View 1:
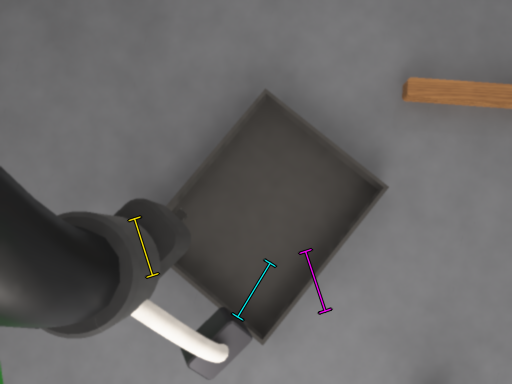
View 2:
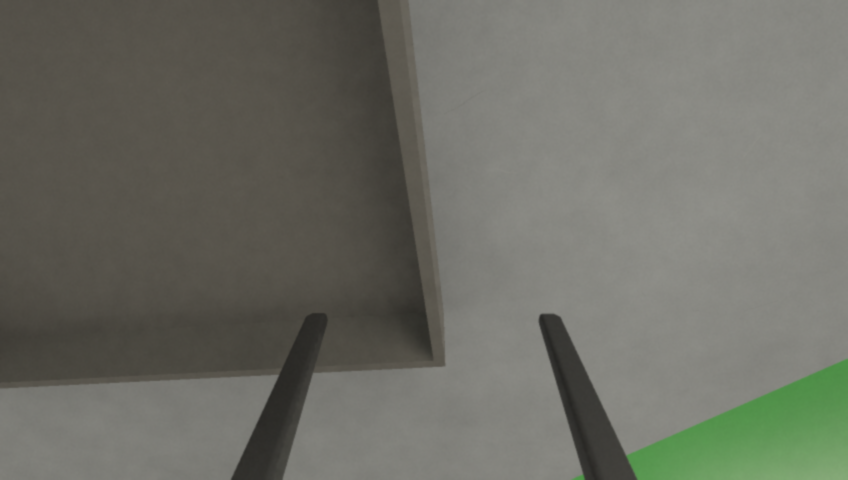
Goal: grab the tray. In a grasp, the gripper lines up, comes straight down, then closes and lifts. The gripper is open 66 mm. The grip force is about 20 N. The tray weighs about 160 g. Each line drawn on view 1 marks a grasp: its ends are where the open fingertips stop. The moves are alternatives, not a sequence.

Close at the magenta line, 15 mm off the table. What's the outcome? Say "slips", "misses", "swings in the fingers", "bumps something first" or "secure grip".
swings in the fingers

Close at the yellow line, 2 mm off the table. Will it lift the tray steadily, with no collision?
No

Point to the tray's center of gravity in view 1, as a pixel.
(263, 214)
